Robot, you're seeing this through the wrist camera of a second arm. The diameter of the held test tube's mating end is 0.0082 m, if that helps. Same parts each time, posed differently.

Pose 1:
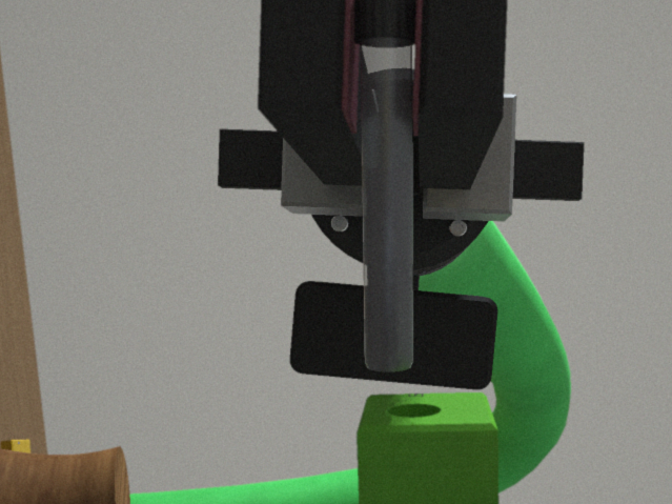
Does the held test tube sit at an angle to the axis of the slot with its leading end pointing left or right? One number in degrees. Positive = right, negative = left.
-1
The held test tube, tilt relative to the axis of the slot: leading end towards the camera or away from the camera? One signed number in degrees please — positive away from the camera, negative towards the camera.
2
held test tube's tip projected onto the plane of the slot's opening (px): x=390, y=409
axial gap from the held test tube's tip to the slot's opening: 7 mm

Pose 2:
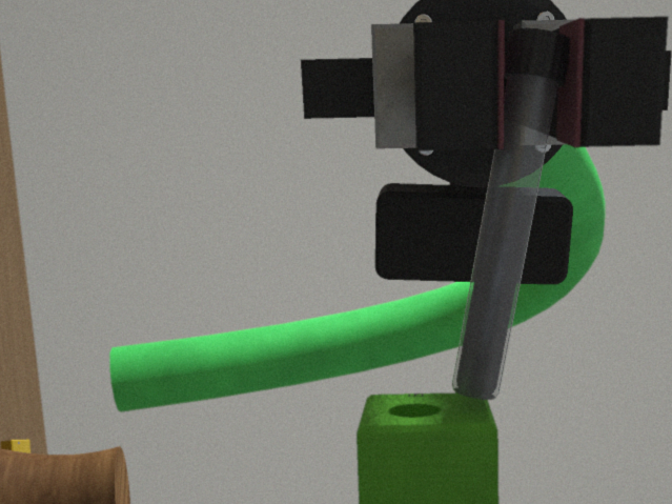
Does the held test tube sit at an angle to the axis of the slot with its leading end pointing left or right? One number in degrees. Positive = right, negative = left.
-11
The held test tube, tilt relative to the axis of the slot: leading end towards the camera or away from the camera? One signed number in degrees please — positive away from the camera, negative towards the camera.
0
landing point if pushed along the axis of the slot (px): x=474, y=407
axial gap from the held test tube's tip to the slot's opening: 2 mm

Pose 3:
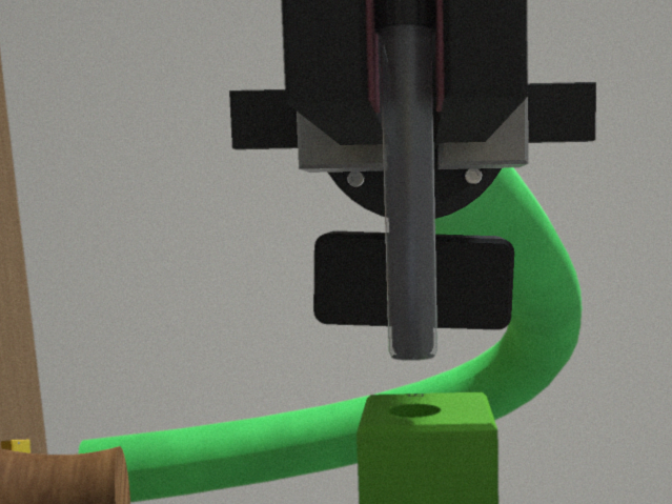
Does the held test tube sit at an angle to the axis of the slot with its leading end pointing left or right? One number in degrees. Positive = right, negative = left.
0
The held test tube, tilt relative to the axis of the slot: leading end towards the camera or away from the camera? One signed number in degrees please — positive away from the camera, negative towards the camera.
0
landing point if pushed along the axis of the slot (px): x=414, y=410
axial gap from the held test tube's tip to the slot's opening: 9 mm

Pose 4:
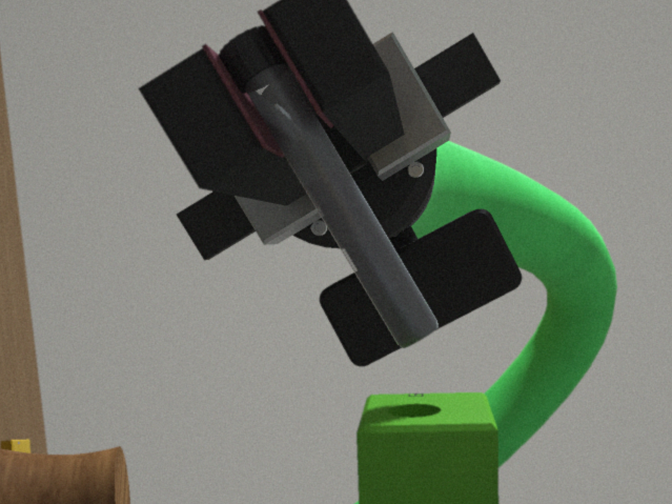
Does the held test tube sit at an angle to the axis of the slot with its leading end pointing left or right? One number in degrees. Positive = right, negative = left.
29
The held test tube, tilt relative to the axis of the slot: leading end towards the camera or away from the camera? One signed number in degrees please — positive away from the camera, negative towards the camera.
-2
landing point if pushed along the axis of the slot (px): x=421, y=398
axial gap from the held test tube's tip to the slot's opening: 11 mm

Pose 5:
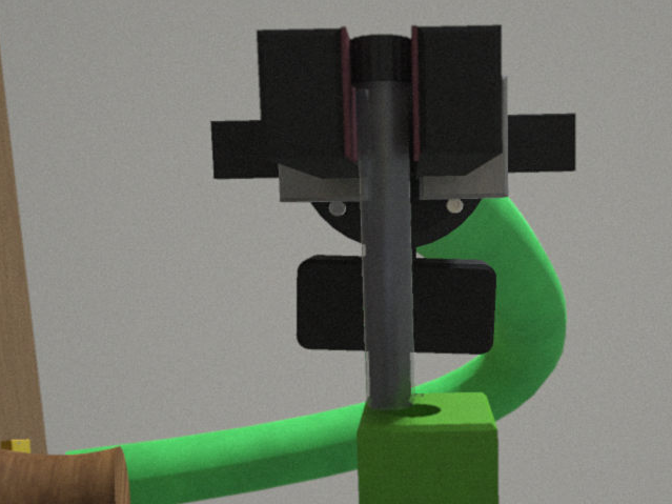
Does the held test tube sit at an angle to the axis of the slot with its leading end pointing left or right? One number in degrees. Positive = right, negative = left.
0
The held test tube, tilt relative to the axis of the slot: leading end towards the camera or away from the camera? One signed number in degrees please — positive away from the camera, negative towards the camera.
0
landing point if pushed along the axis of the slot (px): x=391, y=410
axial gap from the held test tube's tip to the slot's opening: 1 mm

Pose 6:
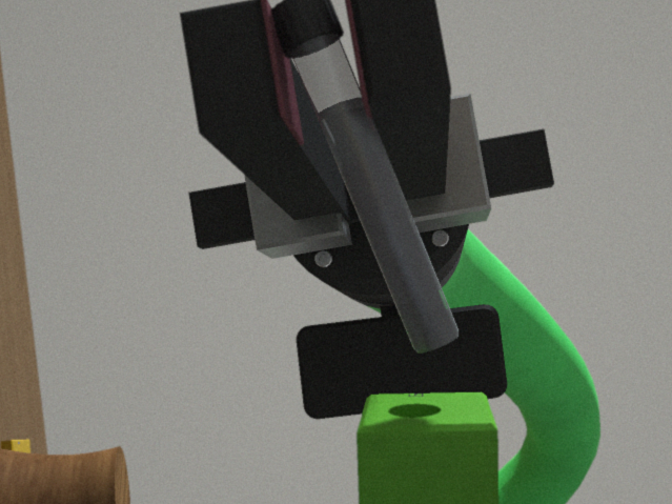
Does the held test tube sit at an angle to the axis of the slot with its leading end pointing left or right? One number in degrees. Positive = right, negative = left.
21
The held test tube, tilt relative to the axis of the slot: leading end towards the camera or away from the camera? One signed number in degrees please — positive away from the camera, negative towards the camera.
0
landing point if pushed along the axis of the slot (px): x=439, y=408
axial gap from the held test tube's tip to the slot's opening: 11 mm

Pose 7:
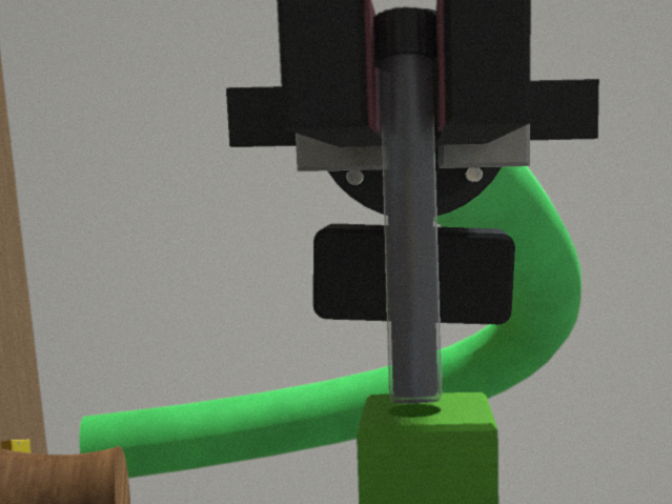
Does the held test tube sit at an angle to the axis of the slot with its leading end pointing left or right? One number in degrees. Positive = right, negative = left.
0
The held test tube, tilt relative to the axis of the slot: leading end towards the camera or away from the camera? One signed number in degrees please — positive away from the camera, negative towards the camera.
-9
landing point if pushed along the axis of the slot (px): x=416, y=428
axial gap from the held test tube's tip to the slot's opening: 4 mm

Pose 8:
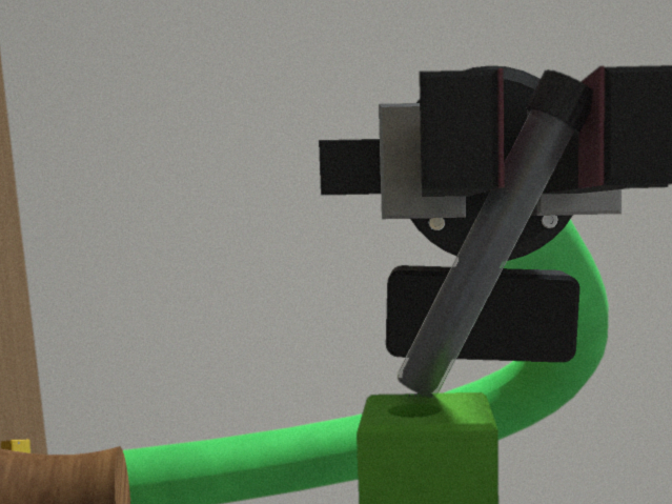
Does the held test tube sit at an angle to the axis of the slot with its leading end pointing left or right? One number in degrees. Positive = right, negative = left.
-28
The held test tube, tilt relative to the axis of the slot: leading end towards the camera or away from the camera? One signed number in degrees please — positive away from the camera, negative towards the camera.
1
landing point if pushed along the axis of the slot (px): x=416, y=397
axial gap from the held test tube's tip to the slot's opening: 2 mm
